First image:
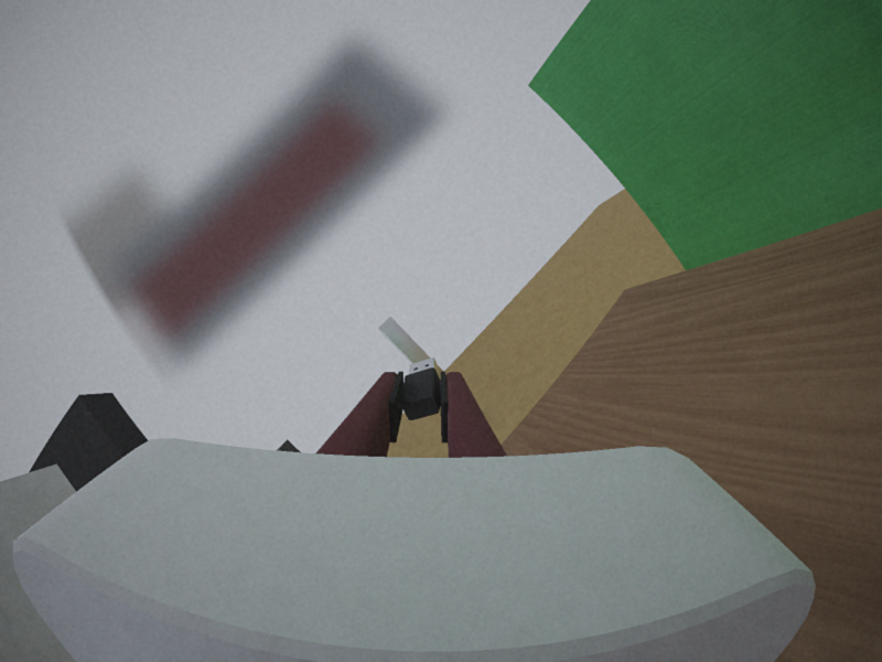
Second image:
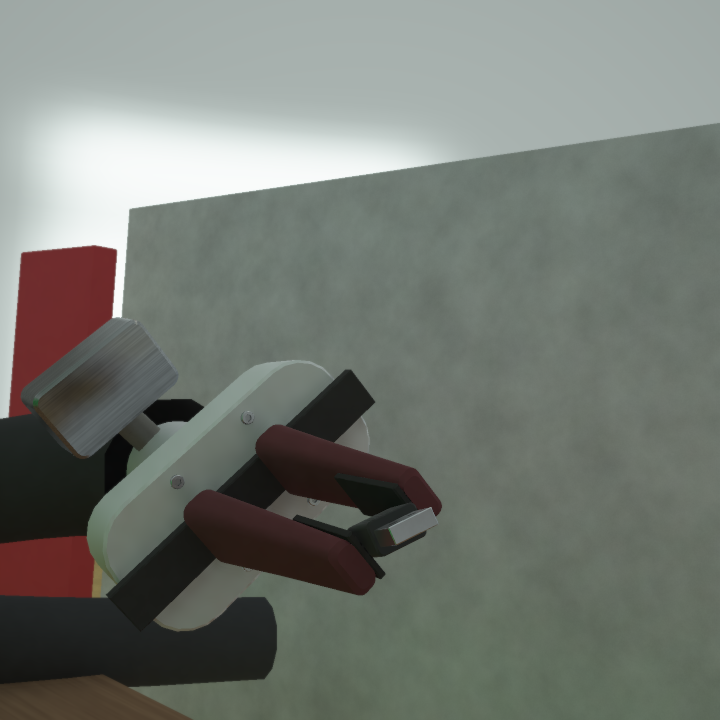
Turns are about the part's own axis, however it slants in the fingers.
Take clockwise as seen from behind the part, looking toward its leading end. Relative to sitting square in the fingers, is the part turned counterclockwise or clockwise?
Counterclockwise

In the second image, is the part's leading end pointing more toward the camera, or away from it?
Toward

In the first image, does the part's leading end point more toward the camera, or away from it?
Away

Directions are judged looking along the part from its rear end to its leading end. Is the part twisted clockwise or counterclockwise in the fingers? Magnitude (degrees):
20 deg counterclockwise
